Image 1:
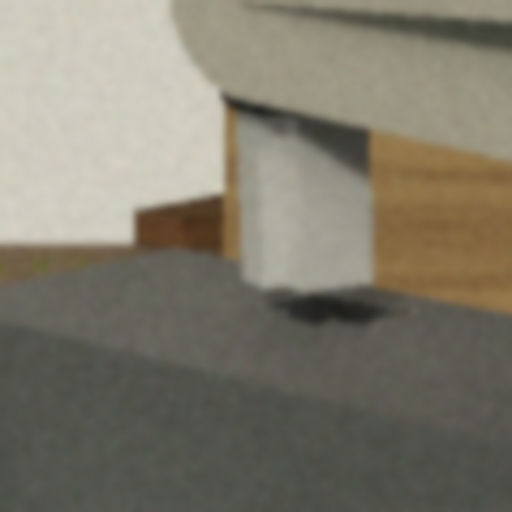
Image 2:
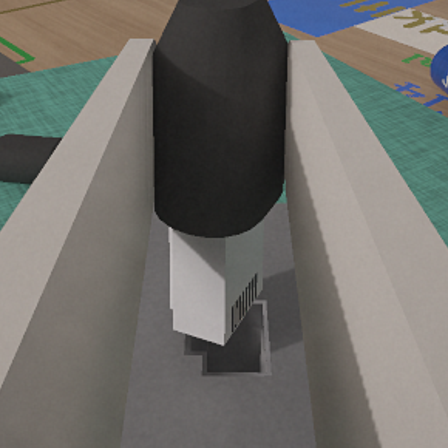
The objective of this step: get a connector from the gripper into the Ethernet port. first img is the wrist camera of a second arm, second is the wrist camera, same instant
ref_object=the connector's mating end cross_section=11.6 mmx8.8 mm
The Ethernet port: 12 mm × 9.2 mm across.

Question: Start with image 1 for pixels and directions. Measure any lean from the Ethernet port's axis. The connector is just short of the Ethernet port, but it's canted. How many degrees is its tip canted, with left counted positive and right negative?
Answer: -2.1°
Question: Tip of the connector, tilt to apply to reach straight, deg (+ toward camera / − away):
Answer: -1.9°
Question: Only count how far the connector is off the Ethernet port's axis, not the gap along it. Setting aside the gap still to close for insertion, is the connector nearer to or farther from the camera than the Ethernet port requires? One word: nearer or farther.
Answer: nearer
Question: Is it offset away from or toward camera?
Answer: Toward
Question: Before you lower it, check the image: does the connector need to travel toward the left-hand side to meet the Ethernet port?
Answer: No
